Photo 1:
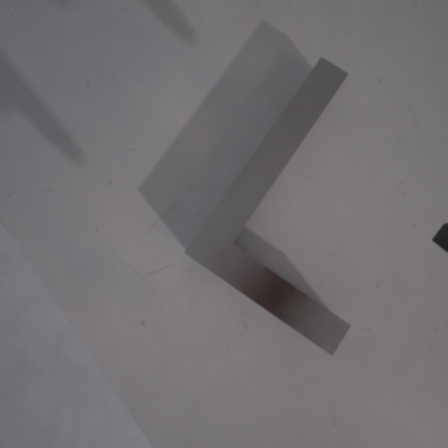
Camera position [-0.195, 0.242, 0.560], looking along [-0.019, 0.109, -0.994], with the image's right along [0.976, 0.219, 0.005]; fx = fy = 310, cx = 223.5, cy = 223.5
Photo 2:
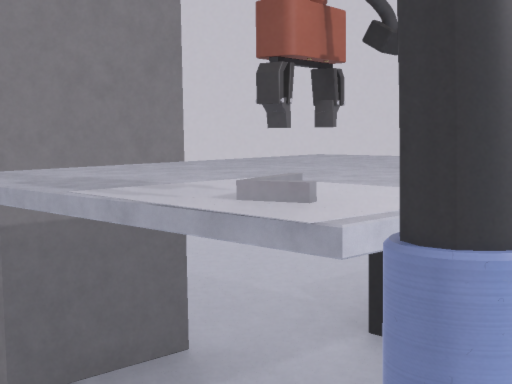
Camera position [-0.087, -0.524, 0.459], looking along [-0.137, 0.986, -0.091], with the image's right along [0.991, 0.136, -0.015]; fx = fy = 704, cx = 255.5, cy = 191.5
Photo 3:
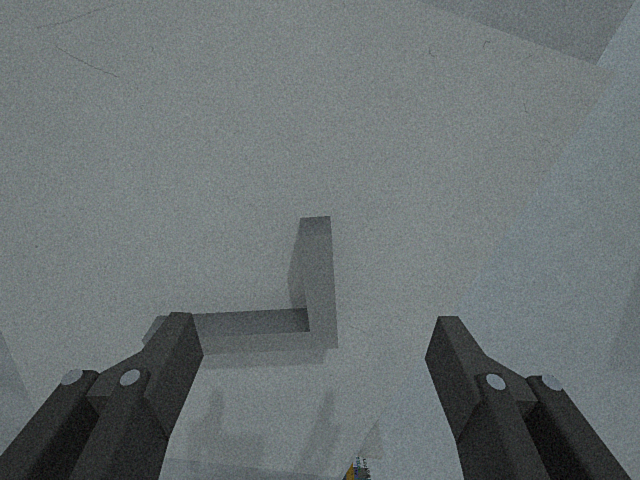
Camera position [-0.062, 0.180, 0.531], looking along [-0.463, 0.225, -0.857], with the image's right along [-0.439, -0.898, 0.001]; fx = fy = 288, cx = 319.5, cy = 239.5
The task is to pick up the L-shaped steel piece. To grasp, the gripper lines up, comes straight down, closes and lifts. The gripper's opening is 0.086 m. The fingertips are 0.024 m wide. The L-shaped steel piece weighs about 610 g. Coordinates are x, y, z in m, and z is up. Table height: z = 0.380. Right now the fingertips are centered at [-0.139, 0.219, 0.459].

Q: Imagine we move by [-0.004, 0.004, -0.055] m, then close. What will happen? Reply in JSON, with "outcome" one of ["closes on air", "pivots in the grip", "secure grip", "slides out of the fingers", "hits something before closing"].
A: {"outcome": "closes on air"}

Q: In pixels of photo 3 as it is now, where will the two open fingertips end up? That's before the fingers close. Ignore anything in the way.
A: [234, 261] and [393, 264]

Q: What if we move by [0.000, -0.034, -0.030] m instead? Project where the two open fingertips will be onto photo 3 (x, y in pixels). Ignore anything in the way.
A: [287, 255] and [485, 258]

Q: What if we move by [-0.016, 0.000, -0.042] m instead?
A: [246, 289] and [412, 292]

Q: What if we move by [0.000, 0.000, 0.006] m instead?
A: [192, 349] and [436, 352]

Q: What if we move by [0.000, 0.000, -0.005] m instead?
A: [202, 326] and [426, 329]
